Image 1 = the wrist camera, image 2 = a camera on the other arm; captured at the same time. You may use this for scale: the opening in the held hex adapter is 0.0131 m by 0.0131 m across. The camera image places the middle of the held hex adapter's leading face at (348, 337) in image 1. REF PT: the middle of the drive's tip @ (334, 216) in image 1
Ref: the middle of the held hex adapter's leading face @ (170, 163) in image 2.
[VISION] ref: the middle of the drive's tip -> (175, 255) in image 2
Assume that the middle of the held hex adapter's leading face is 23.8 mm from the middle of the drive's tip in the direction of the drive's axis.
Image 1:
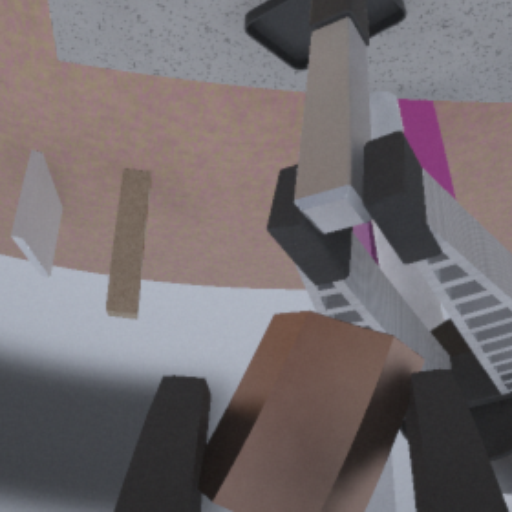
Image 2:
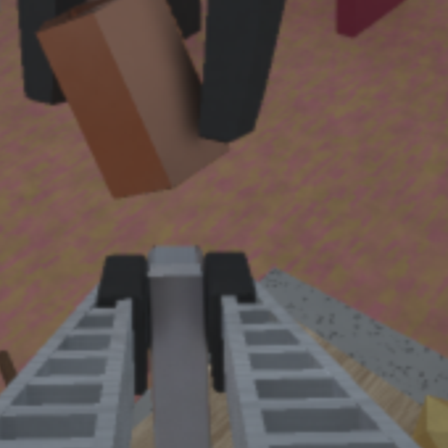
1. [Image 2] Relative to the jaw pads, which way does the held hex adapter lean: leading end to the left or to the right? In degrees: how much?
23° right

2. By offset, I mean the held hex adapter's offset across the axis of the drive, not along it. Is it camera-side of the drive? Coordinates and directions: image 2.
Yes.

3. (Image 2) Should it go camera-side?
No.

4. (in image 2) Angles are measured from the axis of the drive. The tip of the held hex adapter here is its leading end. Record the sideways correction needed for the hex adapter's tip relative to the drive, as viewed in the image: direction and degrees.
Left, 21°

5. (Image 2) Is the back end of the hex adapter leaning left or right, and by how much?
Left, 21°

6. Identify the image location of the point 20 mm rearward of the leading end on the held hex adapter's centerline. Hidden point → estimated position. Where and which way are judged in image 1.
(307, 433)

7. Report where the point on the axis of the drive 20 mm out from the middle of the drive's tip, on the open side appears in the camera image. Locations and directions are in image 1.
(330, 302)

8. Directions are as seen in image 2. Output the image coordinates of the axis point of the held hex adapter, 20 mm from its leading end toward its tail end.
(131, 77)

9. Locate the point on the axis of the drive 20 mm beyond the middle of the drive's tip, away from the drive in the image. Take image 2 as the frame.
(171, 167)

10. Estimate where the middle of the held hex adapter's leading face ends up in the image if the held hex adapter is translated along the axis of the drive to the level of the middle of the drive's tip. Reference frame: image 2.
(175, 272)

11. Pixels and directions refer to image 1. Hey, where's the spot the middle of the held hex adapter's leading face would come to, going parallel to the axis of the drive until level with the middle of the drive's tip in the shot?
(351, 238)
